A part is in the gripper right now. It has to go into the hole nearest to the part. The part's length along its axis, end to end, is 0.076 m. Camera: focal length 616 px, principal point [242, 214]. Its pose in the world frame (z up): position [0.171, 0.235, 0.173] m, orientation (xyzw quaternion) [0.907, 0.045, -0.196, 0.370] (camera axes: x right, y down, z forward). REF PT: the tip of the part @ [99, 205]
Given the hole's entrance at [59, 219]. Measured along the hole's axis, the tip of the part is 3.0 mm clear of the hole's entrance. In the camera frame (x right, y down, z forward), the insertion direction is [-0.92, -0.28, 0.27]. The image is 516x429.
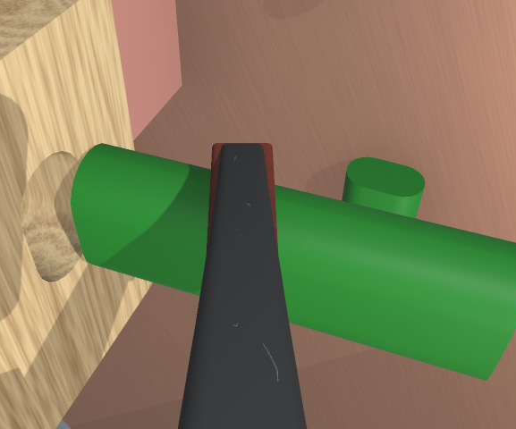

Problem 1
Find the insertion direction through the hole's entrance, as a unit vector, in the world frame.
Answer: [-1.00, 0.07, 0.00]

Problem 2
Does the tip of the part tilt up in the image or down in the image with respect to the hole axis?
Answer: down

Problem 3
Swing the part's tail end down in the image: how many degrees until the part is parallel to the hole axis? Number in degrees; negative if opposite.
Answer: 2
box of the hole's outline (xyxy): [20, 151, 91, 281]

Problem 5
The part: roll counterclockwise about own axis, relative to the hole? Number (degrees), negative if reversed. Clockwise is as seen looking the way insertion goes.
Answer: 0

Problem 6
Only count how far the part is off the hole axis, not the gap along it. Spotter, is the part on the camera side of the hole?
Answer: No

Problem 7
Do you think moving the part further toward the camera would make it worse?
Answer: No
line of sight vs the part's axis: 63°

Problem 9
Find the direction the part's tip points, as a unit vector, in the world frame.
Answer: [-1.00, 0.07, 0.05]
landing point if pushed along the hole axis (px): [86, 201]

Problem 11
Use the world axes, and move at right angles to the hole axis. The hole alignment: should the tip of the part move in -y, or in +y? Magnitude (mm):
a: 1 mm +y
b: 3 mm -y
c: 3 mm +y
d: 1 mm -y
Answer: c
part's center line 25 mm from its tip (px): [219, 238]

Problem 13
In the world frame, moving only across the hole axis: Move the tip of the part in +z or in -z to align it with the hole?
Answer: +z
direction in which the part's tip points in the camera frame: [-0.94, -0.24, 0.24]

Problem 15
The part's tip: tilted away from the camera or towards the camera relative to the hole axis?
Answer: towards

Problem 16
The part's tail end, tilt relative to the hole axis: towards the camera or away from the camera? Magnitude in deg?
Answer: 2° away
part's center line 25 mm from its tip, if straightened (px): [216, 243]
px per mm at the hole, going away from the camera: 2.9
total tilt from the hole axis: 3°
